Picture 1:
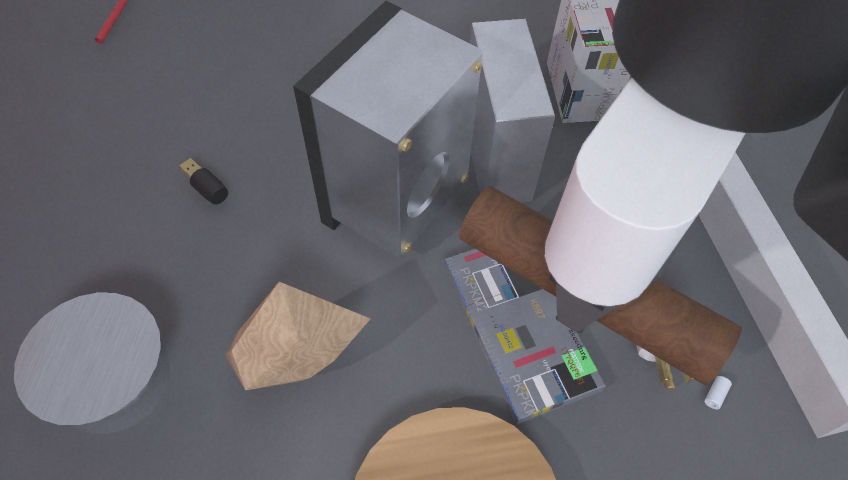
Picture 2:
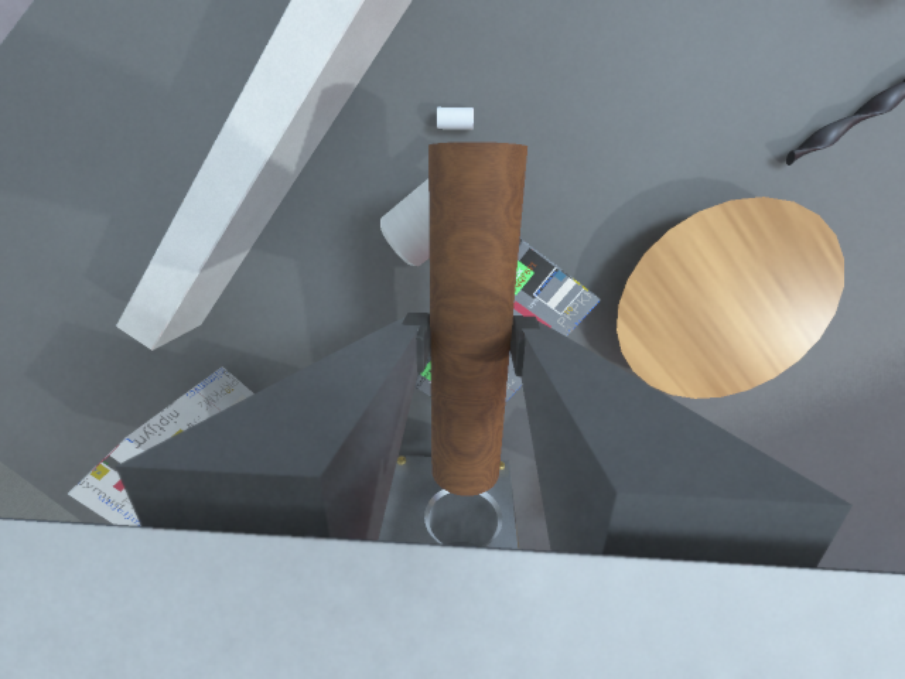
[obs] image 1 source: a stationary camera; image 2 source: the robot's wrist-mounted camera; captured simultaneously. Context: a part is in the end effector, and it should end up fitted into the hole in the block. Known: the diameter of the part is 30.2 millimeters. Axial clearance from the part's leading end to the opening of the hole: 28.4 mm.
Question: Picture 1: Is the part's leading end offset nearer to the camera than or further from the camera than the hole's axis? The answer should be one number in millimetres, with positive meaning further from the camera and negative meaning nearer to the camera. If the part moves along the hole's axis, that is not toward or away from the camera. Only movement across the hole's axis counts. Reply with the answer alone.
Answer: 0

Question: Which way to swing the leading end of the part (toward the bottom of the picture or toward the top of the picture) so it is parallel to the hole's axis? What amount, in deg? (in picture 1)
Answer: 0°
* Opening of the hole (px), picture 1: (428,185)
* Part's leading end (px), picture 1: (476,213)
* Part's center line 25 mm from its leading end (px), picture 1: (520,238)
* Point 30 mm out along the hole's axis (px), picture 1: (479,214)
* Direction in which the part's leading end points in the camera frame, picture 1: [-0.82, -0.50, 0.28]
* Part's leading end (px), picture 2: (465,469)
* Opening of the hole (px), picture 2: (463,514)
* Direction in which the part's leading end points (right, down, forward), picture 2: [-0.02, 0.91, 0.40]
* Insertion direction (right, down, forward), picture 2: [-0.01, 0.92, 0.40]
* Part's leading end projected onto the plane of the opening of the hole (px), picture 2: (463,514)
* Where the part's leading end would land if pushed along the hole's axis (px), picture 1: (428,185)
